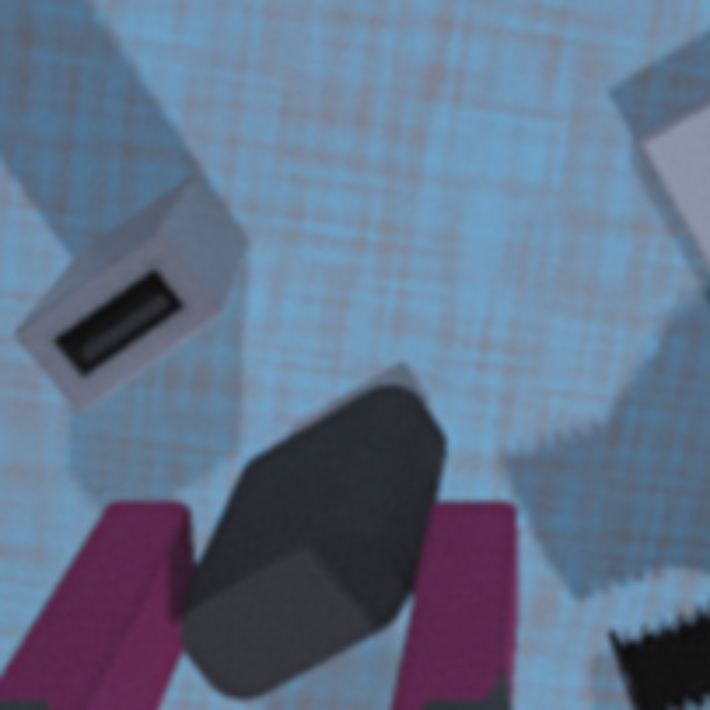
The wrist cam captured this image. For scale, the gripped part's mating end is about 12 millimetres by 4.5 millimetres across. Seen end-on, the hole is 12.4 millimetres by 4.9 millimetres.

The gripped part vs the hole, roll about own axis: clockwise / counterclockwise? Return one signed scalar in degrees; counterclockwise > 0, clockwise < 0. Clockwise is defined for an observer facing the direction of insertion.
-3
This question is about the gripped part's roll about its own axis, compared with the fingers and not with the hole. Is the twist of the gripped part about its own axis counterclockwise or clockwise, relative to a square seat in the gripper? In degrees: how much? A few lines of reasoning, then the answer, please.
Across its tip, its midline runs from [347, 391] to [375, 432]
Square in the fingers, that would run from [360, 388] to [362, 435]
So it's rolled about 31° counterclockwise
Answer: counterclockwise, 31 degrees
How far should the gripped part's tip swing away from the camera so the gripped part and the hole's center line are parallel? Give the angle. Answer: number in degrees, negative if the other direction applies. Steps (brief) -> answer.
If it were straight, the gripped part would be seen about 17° from end-on
It's seen about 22° from end-on
Its tail end leans 22 - 17 = 5° away from the camera, so its tip points towards the camera
Answer: 5
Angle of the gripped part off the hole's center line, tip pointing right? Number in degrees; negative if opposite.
5
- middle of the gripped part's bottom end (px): [361, 411]
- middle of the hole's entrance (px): [118, 323]
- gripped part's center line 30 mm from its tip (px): [312, 557]
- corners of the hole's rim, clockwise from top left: [50, 339], [155, 266], [186, 306], [83, 379]
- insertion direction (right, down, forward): [-0.11, -0.26, 0.96]
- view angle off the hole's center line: 16 degrees
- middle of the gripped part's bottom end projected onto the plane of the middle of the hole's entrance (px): [363, 363]
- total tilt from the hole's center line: 8 degrees
